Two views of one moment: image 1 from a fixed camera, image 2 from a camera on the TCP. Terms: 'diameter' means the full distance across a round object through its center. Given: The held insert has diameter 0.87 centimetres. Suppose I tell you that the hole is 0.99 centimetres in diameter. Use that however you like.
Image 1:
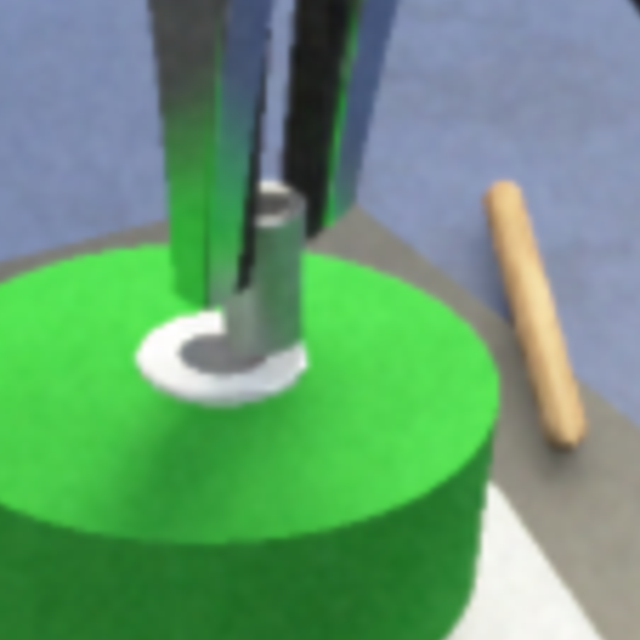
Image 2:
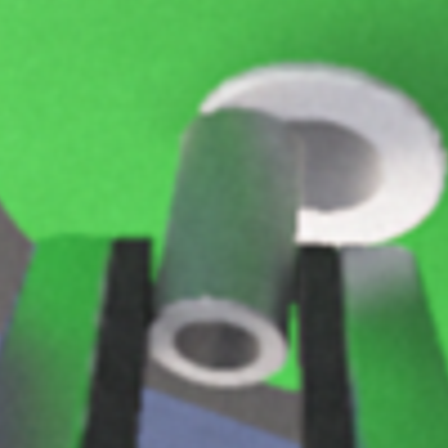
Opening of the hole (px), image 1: [222, 352]
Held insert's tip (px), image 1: [262, 335]
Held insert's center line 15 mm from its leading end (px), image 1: [262, 208]
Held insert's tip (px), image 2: [242, 149]
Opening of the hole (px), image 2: [315, 167]
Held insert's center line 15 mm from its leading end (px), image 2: [218, 338]
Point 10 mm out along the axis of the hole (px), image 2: [297, 285]
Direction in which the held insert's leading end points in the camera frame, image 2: [0.11, -0.62, 0.78]
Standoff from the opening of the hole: 0.4 mm
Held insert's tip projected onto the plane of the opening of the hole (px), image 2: [243, 145]
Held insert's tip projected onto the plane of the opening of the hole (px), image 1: [262, 338]

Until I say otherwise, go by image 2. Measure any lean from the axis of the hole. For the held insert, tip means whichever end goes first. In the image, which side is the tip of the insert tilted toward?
Left

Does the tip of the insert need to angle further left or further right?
Further right

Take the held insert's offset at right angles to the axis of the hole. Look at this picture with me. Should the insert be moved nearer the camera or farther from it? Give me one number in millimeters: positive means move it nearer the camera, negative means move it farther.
-0.8 mm

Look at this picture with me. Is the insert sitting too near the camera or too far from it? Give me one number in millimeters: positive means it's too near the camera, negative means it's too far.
+0.8 mm
